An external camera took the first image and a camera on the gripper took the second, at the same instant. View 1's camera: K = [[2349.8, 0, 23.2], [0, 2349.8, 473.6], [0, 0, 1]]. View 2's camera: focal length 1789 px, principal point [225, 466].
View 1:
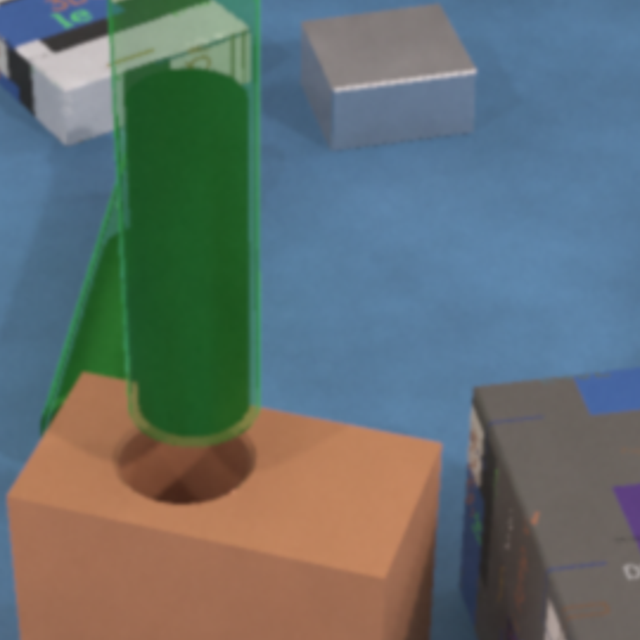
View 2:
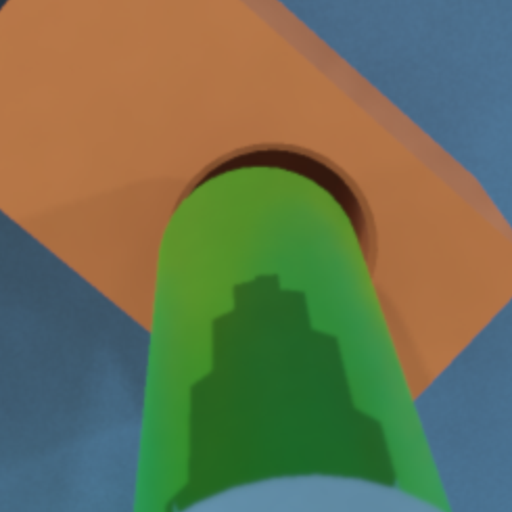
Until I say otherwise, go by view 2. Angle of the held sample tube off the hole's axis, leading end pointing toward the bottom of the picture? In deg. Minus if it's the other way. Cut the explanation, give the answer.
0

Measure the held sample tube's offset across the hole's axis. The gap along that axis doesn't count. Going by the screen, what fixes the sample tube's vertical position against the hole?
Bring it lower

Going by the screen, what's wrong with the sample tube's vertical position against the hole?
It's high
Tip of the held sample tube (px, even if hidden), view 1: [194, 408]
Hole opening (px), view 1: [184, 457]
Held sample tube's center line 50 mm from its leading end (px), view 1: [188, 183]
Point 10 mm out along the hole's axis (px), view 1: [183, 416]
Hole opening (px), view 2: [271, 249]
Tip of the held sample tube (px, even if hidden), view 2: [258, 265]
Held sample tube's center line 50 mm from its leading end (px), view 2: [273, 393]
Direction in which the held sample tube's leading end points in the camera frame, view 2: [-0.01, -0.35, 0.94]
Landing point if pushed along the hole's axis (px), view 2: [256, 243]
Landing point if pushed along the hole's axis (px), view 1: [195, 456]

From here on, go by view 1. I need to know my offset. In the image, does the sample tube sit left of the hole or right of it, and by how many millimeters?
Right of it, 2 mm

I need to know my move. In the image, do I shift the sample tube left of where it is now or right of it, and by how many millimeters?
Left of it, 2 mm
